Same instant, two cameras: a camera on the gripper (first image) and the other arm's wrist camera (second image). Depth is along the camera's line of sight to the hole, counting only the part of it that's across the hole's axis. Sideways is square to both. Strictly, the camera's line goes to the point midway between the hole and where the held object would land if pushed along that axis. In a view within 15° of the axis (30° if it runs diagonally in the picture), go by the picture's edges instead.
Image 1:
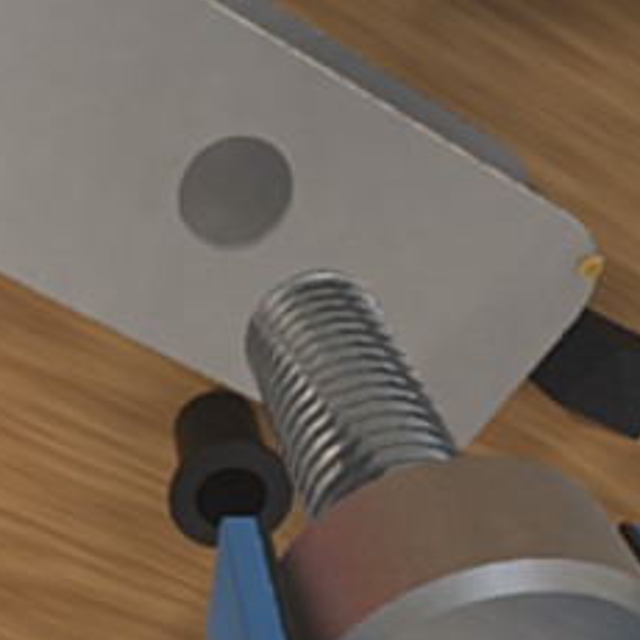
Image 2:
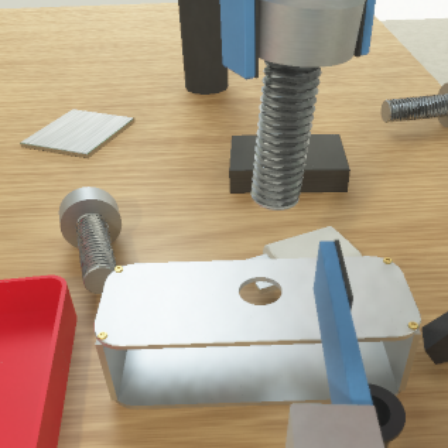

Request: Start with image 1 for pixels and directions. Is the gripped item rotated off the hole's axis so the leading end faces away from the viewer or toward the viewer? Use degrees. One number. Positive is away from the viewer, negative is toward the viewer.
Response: -6
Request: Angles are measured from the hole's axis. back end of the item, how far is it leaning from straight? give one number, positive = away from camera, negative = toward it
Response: +6°
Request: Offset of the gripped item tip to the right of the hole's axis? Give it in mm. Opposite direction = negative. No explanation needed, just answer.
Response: 3.3
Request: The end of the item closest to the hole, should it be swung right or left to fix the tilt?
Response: It should be swung right.
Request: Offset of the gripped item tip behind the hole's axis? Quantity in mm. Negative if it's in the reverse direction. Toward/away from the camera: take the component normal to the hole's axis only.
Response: 4.5
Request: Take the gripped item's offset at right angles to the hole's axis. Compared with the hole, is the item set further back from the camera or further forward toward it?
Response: Further back
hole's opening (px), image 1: (235, 195)
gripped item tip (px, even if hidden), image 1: (310, 330)
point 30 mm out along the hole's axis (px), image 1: (259, 261)
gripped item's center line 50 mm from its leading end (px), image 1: (411, 550)
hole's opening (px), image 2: (260, 290)
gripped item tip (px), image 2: (274, 197)
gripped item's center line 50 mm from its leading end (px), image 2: (292, 71)
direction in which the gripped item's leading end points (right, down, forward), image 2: [-0.07, 0.74, 0.67]
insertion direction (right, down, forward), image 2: [0.02, 0.76, 0.64]
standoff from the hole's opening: 49.1 mm
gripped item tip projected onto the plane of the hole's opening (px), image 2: (272, 290)
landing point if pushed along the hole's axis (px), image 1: (262, 210)
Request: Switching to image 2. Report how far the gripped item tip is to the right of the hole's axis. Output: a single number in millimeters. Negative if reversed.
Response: 5.6
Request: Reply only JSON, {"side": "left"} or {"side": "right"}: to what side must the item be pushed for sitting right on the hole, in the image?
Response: {"side": "left"}
